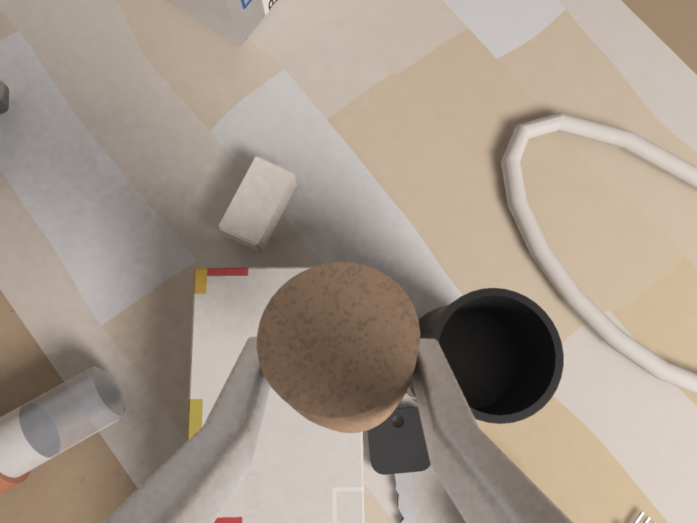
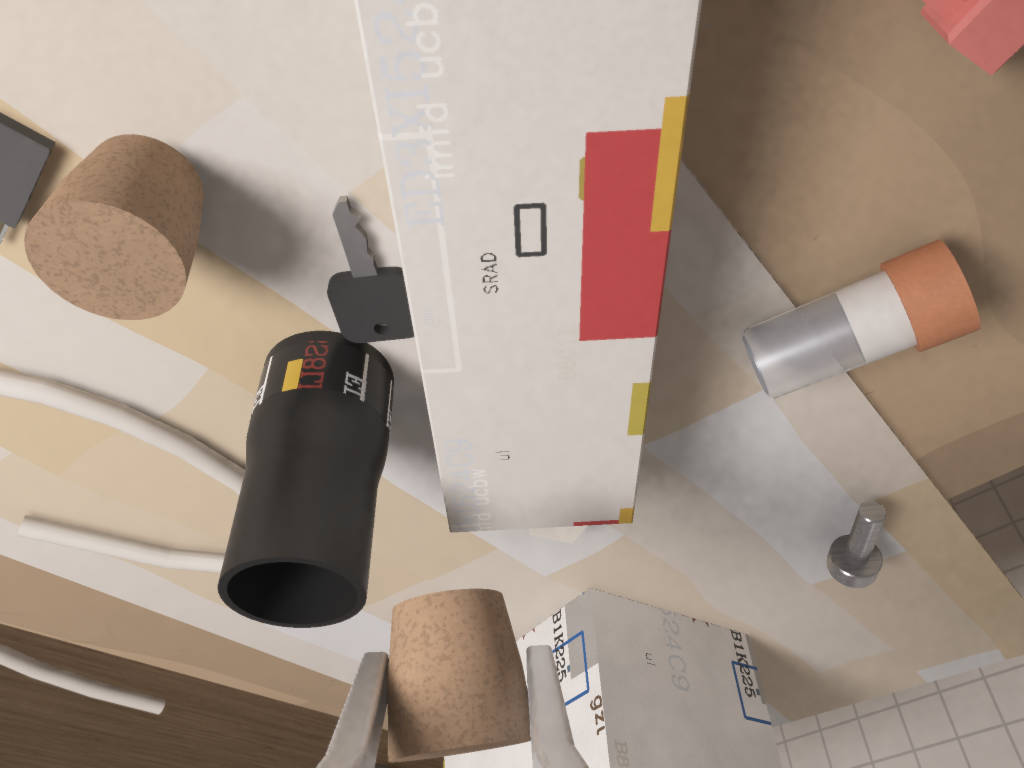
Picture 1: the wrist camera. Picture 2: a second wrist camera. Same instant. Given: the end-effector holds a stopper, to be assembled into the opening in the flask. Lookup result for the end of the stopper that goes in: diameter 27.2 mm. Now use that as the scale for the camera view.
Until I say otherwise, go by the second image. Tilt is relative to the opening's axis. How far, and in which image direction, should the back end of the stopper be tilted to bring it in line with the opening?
9° to the left
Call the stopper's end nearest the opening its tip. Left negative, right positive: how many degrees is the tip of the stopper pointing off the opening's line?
-9°
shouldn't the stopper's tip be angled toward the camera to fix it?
no
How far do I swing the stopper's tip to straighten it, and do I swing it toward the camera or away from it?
15°, away from the camera
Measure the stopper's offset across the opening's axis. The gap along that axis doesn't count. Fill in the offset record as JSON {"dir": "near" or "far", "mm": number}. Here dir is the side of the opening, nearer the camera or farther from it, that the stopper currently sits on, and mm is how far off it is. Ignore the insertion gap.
{"dir": "near", "mm": 12.7}
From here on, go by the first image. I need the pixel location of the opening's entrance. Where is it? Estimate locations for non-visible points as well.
(496, 354)
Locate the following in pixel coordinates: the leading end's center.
(351, 379)
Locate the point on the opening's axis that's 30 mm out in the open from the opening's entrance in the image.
(543, 347)
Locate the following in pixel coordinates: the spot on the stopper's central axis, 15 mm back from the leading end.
(344, 358)
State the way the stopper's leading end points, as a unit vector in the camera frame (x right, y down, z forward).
[0.08, 0.46, 0.88]
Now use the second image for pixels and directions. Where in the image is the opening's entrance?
(293, 594)
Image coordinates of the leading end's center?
(448, 603)
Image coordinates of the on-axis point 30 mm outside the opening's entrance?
(269, 735)
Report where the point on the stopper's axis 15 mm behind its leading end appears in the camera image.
(456, 678)
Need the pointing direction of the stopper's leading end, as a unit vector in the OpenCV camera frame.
[-0.14, -0.89, 0.44]
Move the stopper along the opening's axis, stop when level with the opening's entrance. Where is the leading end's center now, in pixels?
(448, 574)
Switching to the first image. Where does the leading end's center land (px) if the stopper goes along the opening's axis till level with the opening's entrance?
(350, 379)
